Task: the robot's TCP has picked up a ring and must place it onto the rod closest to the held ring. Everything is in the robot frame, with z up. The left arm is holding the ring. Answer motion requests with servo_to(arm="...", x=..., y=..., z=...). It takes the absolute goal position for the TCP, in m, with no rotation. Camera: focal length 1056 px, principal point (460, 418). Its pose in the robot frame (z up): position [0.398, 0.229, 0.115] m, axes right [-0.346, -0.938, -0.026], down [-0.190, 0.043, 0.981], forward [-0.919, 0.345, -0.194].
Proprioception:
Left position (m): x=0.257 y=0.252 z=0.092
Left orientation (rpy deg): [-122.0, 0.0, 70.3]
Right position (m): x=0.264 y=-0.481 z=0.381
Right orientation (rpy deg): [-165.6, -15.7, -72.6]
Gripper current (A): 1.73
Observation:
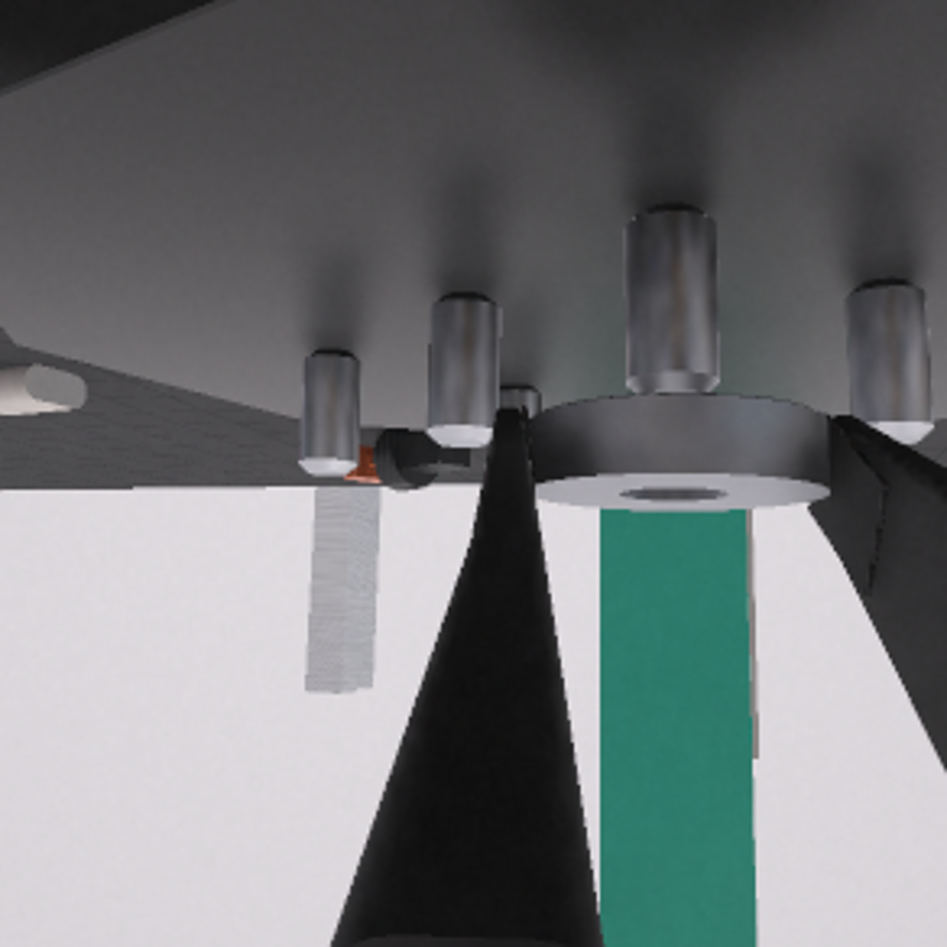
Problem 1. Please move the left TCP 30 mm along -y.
servo_to(arm="left", x=0.257, y=0.222, z=0.092)
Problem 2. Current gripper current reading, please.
1.73 A
